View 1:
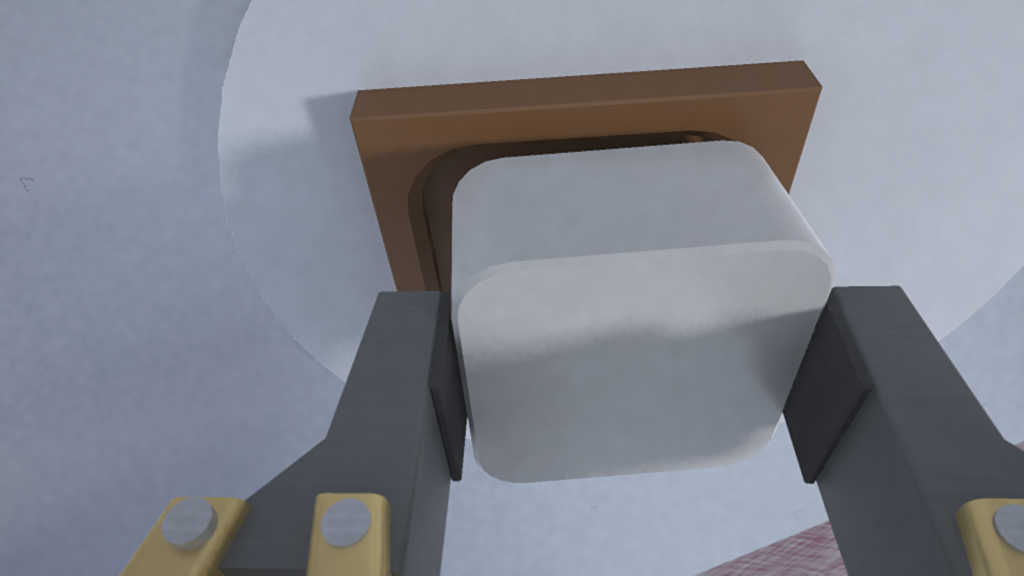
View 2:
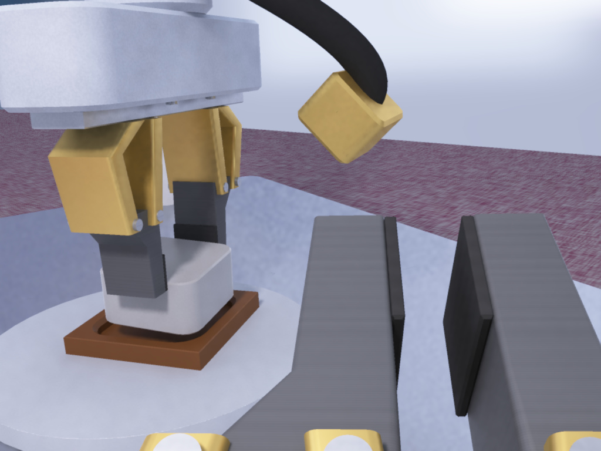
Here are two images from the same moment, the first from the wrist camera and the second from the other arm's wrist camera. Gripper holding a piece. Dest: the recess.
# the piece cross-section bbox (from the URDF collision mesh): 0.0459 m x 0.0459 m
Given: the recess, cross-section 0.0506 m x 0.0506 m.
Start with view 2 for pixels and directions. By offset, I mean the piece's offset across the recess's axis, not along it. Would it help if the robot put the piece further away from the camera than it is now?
Yes
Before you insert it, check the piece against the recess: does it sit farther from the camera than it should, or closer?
Closer
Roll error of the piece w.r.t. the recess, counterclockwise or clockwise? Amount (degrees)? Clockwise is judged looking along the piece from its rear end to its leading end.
clockwise, 1°
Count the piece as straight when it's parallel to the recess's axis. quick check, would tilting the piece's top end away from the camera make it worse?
no
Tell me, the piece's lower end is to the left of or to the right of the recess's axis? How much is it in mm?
right, 2.6 mm
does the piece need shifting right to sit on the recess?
no
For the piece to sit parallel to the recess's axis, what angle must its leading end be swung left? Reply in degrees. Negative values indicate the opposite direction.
-1
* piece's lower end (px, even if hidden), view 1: [603, 272]
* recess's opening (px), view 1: [579, 273]
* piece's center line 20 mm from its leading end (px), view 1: [628, 365]
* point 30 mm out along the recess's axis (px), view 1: [598, 421]
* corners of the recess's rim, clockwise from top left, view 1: [409, 160], [757, 138], [703, 356], [453, 369]
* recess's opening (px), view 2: [166, 312]
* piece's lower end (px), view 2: [172, 306]
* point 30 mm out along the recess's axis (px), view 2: [159, 251]
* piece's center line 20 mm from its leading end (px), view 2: [168, 265]
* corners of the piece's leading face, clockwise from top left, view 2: [101, 321], [154, 280], [236, 292], [193, 337]
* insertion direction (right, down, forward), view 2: [0.05, 0.96, 0.28]
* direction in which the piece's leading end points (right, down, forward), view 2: [0.01, 0.94, 0.34]
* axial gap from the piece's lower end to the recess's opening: 5.1 mm
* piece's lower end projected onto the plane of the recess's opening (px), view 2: [173, 316]
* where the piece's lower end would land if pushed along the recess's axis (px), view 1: [600, 250]
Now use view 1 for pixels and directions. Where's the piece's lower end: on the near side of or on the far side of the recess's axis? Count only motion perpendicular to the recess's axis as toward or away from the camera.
near side
